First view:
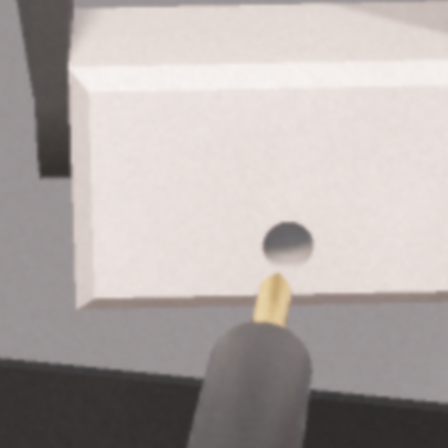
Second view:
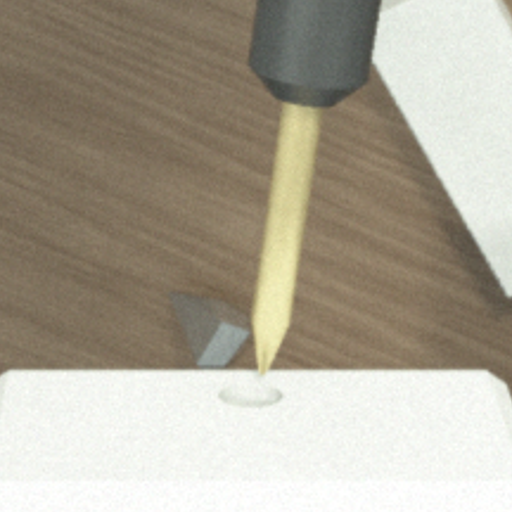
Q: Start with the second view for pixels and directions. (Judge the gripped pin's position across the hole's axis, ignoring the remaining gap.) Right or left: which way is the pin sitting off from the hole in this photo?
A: right

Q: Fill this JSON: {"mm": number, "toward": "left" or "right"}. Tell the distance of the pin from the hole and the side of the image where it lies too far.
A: {"mm": 0.9, "toward": "right"}

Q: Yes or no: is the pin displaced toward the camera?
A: No

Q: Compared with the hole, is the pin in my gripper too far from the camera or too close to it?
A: It's too far from the camera.

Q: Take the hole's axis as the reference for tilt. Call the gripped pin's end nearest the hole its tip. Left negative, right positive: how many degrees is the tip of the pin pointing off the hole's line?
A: -7°

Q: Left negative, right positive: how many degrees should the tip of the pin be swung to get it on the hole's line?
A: 7°

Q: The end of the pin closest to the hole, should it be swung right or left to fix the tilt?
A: It should be swung right.
